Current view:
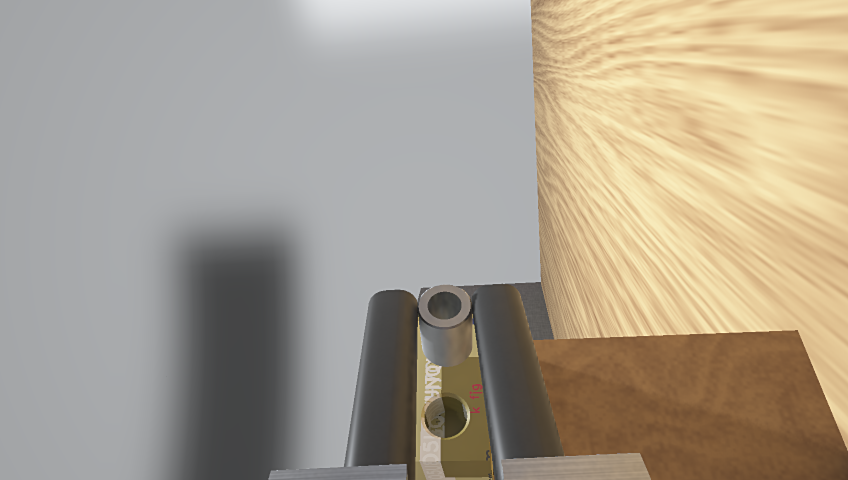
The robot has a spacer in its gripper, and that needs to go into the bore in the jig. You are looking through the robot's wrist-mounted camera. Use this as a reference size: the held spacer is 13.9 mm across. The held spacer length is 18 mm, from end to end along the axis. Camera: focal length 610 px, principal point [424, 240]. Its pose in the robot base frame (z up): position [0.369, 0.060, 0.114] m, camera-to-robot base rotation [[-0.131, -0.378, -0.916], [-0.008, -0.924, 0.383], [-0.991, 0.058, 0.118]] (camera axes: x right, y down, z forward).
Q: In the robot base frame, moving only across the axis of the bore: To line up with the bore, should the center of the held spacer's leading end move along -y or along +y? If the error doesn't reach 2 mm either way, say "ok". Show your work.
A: Move right ≈ -5.1 mm, along [-0.06, 0.20, -0.98]
Move farther from the camera ≈ -0.1 mm, along [-0.29, 0.94, 0.20]
y: -5.1 × 0.2 + -0.1 × 0.94 = -1.1 mm
So: ok

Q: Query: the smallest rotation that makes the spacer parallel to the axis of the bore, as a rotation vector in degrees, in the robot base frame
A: [1, -3, -2]

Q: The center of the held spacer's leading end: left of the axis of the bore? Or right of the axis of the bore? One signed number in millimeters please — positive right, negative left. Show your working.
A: Leading end at [447, 344], bore at [445, 415]
Gap along the axis ≈ 44.0 mm
Pushed straight in, it lands at [460, 412]
Its miss has a component of 15.4 px right
Scale that way ≈ 3.05 px/mm
Offset = 15.4 / 3.05 = 5.0 mm
So: 5.0

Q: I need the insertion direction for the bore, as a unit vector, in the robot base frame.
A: [-0.96, -0.30, 0.00]

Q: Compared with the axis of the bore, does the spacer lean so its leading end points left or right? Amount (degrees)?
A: left, 4°

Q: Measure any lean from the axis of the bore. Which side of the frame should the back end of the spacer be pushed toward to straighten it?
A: Left

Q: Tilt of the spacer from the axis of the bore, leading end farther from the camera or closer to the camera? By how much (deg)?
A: closer, 1°

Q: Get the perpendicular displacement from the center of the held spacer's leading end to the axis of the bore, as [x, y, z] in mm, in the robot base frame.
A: [0.3, -1.0, 4.9]

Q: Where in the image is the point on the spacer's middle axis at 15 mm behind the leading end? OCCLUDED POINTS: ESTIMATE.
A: [445, 312]

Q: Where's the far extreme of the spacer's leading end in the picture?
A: [442, 323]

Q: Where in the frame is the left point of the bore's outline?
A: [424, 420]

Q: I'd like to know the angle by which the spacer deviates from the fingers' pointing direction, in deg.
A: 68°

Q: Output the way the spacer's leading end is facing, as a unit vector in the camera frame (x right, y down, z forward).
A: [0.06, 0.67, 0.74]

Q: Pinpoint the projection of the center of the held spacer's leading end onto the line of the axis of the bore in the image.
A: [429, 348]
